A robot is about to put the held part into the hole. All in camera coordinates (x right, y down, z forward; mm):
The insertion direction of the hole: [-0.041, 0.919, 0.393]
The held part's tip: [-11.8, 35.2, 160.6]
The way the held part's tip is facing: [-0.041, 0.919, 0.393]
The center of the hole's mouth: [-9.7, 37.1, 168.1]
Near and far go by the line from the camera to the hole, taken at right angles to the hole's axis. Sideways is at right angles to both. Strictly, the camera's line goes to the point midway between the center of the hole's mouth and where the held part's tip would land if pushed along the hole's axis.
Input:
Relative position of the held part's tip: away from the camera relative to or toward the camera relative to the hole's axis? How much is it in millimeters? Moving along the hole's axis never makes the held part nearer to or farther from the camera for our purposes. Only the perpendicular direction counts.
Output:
toward, 6.0 mm

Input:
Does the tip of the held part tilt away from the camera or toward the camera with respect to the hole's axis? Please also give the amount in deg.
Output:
0°

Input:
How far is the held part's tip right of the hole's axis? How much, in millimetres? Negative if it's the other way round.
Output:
-2.5
